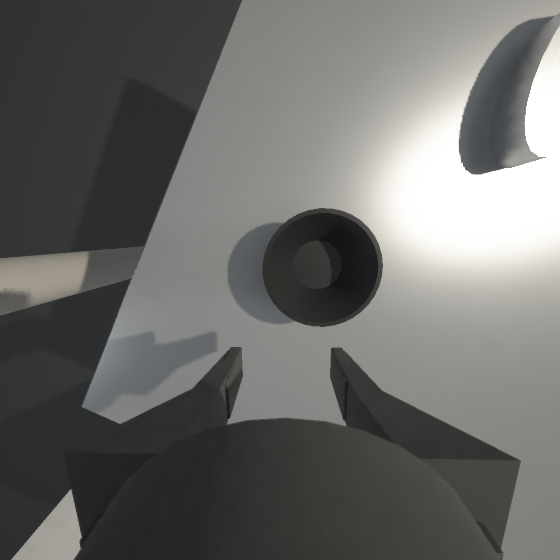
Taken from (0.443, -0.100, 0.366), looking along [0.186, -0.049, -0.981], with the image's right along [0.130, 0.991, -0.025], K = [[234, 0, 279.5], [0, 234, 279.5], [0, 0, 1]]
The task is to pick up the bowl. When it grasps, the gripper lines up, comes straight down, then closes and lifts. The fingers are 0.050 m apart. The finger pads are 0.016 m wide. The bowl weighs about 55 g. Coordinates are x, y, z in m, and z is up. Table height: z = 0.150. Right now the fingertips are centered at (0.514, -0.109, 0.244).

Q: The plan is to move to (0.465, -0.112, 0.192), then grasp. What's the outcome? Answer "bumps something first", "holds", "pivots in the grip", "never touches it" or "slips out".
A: never touches it

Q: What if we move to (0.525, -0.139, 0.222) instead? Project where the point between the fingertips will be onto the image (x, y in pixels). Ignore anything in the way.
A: (243, 364)

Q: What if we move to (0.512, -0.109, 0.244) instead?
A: (285, 359)
